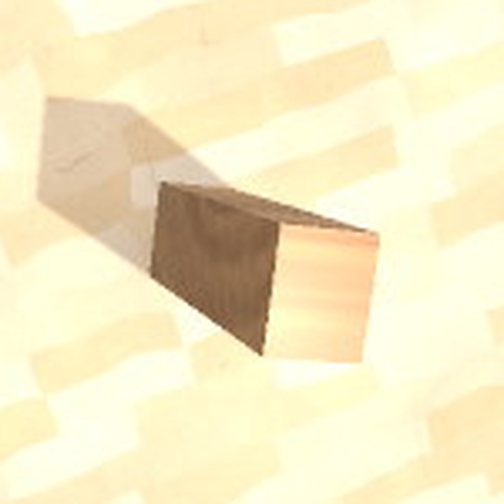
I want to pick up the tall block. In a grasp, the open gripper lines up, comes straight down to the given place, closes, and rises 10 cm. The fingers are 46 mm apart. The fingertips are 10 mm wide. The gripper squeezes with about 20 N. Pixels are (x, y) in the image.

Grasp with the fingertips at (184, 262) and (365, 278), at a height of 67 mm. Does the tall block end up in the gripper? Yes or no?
Yes
